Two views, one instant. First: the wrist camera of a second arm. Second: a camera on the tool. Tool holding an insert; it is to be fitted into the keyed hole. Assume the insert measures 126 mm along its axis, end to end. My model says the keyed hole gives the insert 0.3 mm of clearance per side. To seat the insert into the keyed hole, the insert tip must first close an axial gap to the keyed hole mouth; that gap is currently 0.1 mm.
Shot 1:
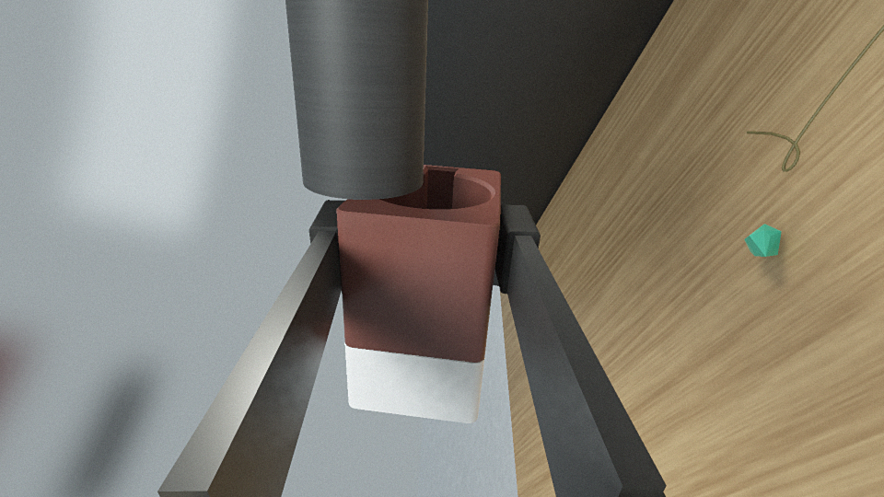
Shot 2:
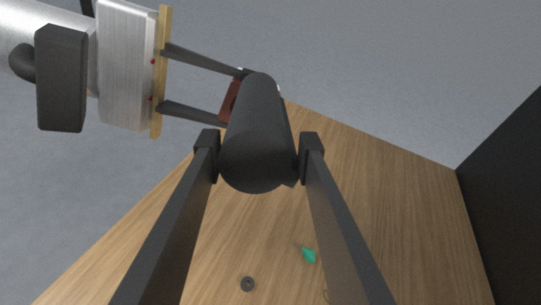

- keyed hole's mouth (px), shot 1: [431, 187]
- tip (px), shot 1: [364, 180]
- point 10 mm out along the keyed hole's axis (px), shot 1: [433, 152]
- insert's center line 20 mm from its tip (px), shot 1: [362, 109]
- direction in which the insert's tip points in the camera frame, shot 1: [-0.06, 0.90, 0.42]
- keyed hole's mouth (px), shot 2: [249, 111]
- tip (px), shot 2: [258, 91]
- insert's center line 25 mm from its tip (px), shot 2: [258, 99]
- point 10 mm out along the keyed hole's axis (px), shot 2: [249, 114]
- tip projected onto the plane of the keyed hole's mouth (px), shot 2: [258, 91]
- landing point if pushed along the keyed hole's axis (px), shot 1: [364, 180]

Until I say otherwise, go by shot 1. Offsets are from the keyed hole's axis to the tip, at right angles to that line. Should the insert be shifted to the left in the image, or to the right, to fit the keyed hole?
It should be shifted to the right.

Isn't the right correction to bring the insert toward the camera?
Yes

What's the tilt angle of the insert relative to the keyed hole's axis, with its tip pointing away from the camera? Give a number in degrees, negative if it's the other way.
0.0
